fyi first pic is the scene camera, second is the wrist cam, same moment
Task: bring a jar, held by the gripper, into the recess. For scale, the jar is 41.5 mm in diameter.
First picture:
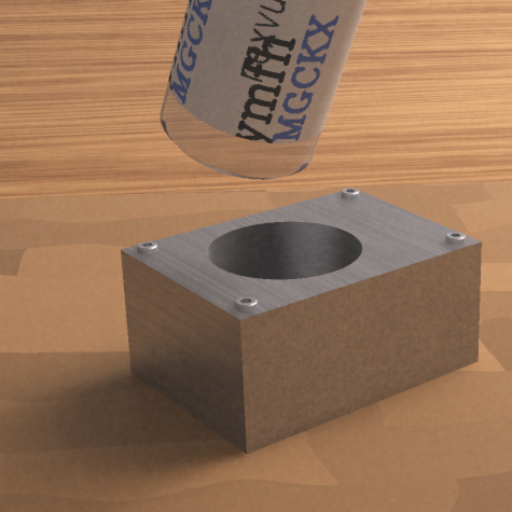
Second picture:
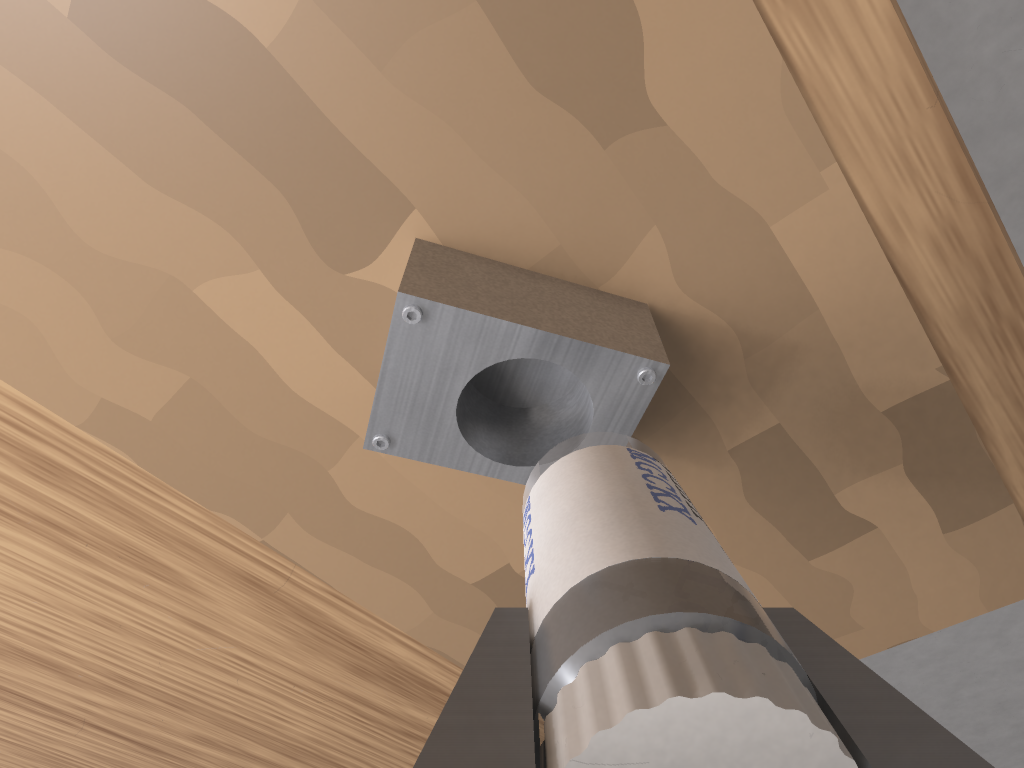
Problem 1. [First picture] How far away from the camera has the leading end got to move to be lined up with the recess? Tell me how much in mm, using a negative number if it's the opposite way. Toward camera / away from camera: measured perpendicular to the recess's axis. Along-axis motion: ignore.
15.4
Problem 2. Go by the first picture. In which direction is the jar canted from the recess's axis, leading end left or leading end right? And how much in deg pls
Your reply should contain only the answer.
Left, 16.6°
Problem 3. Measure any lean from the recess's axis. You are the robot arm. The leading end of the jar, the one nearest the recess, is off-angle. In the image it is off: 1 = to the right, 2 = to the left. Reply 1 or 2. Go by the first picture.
2
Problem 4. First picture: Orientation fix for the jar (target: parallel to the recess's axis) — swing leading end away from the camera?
No
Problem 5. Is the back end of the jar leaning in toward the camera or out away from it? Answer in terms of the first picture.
toward
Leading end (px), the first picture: (236,138)
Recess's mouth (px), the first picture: (285,249)
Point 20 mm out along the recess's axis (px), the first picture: (283,183)
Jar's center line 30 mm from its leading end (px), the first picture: (266,39)
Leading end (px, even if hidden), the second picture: (598,502)
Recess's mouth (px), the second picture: (524,415)
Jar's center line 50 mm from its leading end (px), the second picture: (633,609)
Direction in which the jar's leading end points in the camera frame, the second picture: [0.00, -0.23, 0.97]
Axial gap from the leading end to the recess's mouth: 38.4 mm
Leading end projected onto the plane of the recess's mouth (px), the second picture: (585,414)
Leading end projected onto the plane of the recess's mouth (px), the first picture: (242,271)
